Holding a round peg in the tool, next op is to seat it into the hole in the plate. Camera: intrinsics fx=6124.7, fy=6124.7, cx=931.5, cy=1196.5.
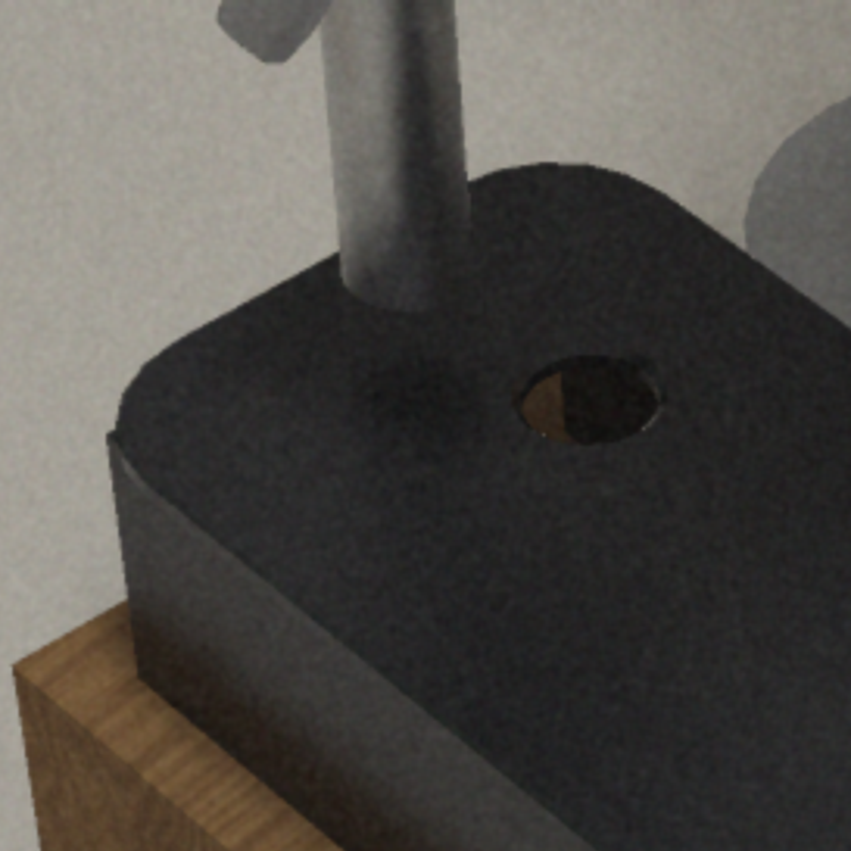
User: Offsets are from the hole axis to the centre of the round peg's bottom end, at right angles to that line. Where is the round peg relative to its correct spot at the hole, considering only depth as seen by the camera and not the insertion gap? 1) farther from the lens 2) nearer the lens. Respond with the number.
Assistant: 1
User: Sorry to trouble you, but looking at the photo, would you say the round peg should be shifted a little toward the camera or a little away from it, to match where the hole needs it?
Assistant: toward
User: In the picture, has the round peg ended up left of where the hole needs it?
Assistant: Yes
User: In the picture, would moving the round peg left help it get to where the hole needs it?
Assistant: No
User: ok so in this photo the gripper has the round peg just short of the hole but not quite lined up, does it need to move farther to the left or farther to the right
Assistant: farther to the right
